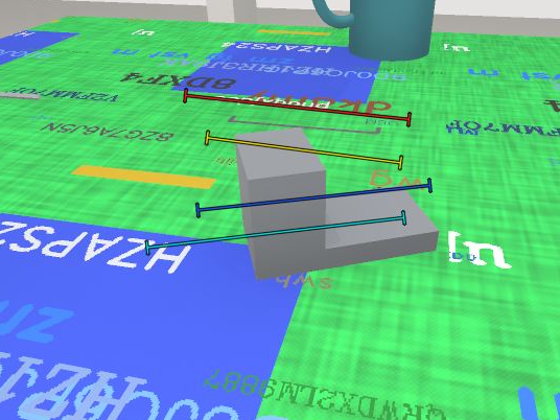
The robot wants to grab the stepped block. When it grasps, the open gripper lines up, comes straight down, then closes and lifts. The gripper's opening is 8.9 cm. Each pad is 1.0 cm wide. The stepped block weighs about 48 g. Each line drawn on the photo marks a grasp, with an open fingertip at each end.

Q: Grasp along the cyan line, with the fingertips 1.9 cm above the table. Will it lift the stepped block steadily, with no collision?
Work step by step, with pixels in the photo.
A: Open fingertips: (147, 247) and (403, 217)
Way in: clear.
The fingers overlap it by 2.2 cm from their tips.
Width at the pads: 2.5 cm
Once gripped, the pads press on it head-on.
Weight: about 48 g
Center of mass: (305, 208), 2.0 cm horizontally from the middle of where it's gripped
The pads can hold that.
Answer: Yes
